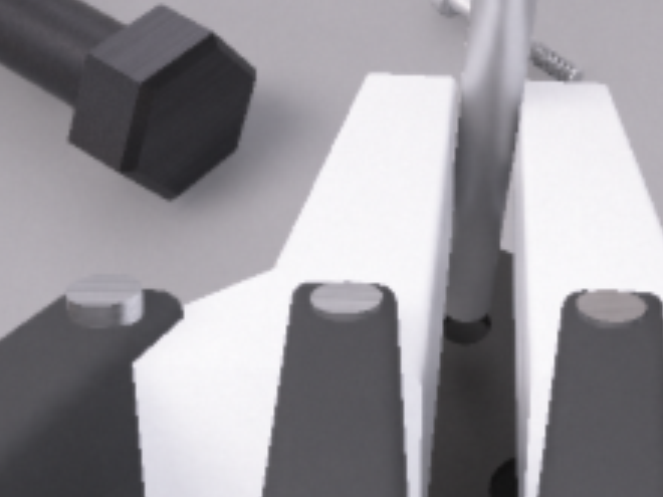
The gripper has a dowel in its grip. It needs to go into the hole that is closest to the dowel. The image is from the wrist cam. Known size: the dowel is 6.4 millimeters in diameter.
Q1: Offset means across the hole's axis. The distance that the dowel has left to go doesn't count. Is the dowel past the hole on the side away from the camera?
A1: No
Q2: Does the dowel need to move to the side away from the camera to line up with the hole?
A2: Yes
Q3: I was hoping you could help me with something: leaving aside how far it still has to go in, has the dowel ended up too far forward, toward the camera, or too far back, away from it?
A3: forward
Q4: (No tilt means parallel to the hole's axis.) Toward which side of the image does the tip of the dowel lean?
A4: Left
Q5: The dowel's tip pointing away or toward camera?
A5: away
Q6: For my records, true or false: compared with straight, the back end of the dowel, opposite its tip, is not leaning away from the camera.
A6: True
